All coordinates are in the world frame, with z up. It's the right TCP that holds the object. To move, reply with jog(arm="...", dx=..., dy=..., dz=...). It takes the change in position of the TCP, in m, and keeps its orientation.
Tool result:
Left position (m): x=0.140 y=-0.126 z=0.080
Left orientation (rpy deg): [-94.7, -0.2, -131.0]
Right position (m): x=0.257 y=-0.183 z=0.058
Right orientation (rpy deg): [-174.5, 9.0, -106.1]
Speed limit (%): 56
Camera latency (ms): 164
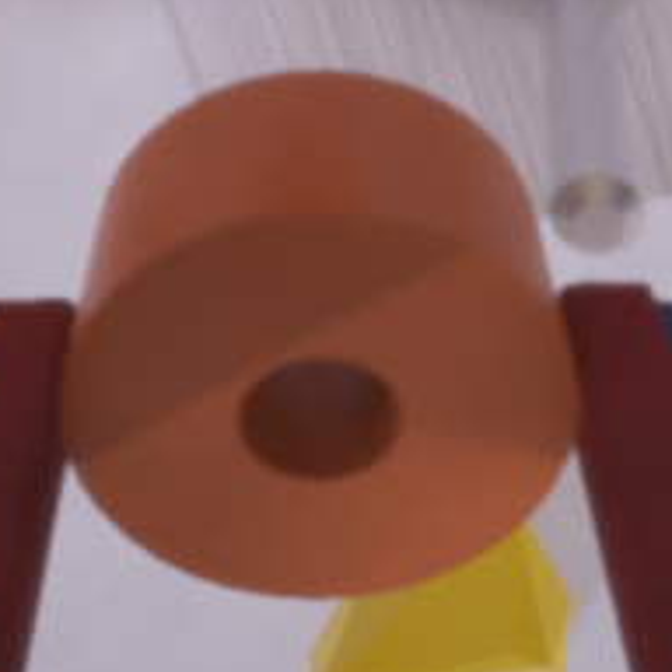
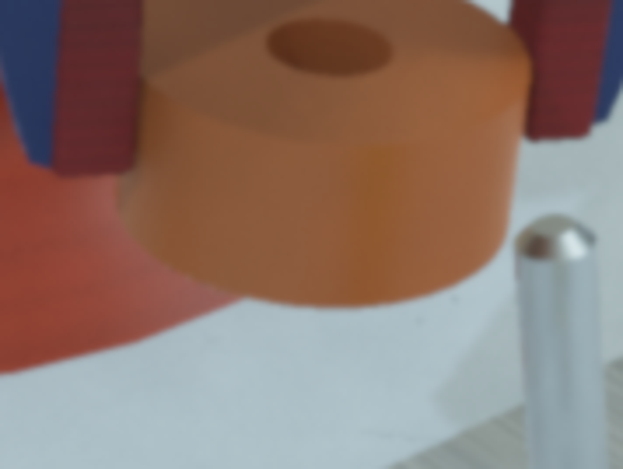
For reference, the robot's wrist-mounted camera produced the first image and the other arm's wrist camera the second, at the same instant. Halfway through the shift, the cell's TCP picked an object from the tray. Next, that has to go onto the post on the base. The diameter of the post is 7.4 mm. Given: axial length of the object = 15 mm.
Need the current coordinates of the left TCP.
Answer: x=0.140 y=-0.126 z=0.080
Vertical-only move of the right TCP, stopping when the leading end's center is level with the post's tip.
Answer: jog(arm="right", dx=0.000, dy=0.000, dz=-0.007)
